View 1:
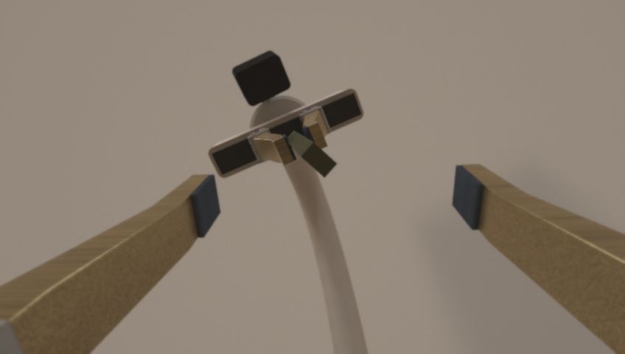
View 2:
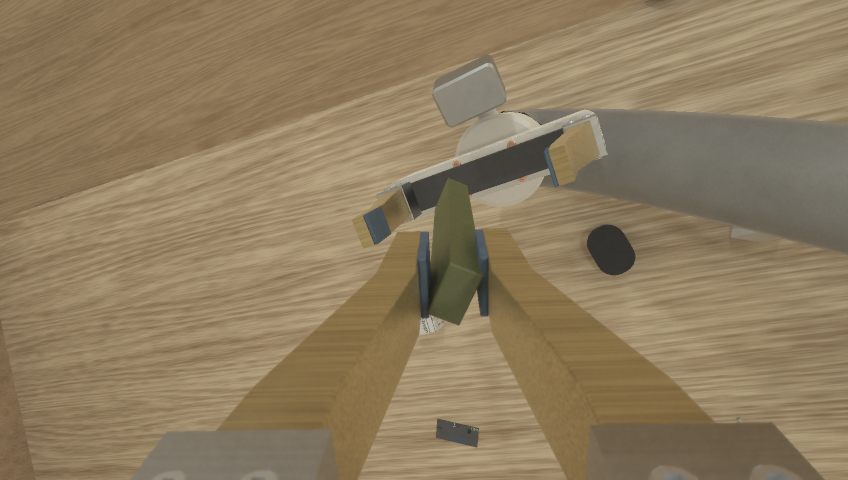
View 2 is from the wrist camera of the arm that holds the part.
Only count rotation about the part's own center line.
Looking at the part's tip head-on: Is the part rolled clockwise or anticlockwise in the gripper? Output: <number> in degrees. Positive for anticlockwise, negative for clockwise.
25
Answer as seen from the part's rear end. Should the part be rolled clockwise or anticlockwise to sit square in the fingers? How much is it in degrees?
25 degrees anticlockwise
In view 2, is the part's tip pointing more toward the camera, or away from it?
Away
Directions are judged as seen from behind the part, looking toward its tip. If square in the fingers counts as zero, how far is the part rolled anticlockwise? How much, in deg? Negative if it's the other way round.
-25
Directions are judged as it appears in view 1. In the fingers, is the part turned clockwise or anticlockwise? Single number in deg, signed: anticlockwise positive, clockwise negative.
25
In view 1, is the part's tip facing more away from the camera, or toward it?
Toward
